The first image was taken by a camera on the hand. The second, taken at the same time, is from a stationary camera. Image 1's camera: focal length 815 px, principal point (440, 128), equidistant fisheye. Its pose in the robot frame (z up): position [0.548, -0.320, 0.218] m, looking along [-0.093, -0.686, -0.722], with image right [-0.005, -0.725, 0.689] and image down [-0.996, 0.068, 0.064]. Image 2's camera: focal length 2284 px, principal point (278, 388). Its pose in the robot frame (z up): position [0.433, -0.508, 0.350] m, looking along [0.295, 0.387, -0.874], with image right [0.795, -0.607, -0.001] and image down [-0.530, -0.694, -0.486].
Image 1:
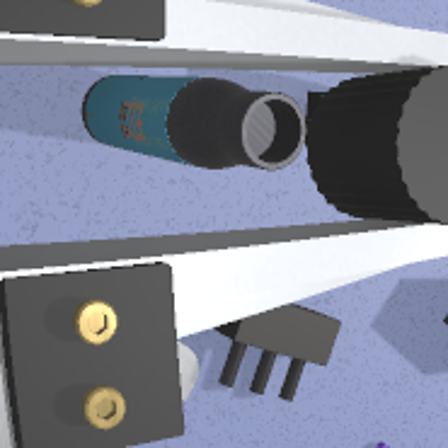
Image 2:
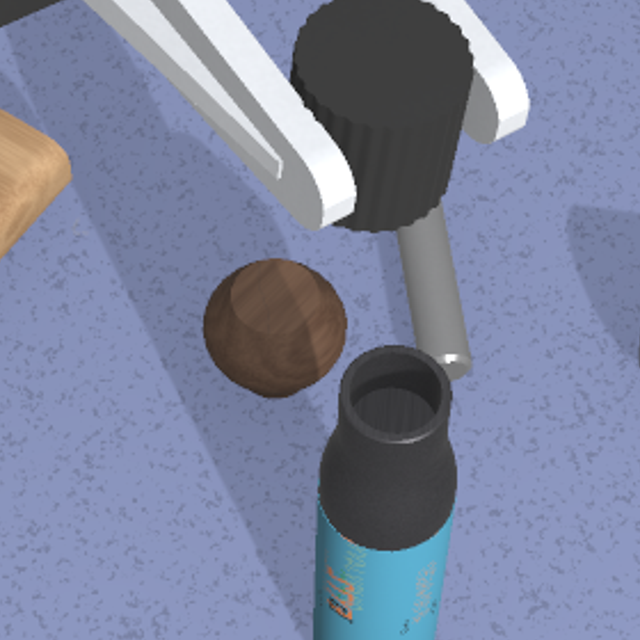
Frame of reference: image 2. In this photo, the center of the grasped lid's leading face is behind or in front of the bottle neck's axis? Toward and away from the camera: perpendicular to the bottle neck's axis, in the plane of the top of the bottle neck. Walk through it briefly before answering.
Image 2: leading end at (365, 164), bottle neck at (395, 392)
Image 1: leading end at (364, 147), bottle neck at (274, 131)
Let g be the gap along the axis, d the offset away from image 2's camera, and s the offset to the right in image 2
s ≈ -5.8 mm
In image 2 it looks 26.6 mm out along the axis: 0.49 g + 0.87 d + 0.02 s = 26.6
In image 1 it looks 13.0 mm out along the axis: 0.53 g - 0.72 d + 0.45 s = 13.0
Solving: g = 40.3 mm, d = 8.0 mm
Answer: behind
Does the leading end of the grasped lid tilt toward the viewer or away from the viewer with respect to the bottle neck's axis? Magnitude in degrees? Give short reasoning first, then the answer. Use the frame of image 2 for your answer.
If it were straight, the grasped lid would be seen about 35° from end-on
It's seen about 39° from end-on
Its back end leans 39 - 35 = 4° away from the viewer, so its leading end points toward the viewer
Answer: toward, 4°
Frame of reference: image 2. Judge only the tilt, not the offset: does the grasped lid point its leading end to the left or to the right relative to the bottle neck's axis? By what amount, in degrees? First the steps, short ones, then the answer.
Leading end at (365, 164)
10 mm back along its center line: (374, 110)
If it were straight, that would be at (368, 114)
The difference has a component of 6.4 px to the right
At about 8.74 px/mm, that's 6.4 / 8.74 = 0.7 mm
Its back end leans asin(0.7 / 10) = 4° that way, so its leading end points to the left
Answer: left, 4°
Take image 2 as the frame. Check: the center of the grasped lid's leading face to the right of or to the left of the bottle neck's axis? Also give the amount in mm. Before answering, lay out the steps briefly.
Leading end at (365, 164), bottle neck at (395, 392)
Gap along the axis ≈ 40.3 mm
Pushed straight on, it lands at (355, 336)
Its miss has a component of 44.0 px to the left
Scale that way ≈ 7.54 px/mm
Offset = 44.0 / 7.54 = 5.8 mm
Answer: left, 5.8 mm
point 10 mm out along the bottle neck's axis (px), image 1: (303, 135)
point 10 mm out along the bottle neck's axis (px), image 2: (399, 354)
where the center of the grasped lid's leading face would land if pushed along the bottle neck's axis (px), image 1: (228, 129)
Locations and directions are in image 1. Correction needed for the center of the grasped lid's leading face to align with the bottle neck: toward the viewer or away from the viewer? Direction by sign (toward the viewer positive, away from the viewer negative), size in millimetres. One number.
-10.0
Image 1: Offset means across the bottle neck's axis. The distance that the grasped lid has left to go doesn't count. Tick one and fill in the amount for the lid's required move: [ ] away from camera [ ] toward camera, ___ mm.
Away from camera, 10.0 mm
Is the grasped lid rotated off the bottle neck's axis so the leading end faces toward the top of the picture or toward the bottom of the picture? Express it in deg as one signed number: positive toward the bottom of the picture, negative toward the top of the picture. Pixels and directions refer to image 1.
6
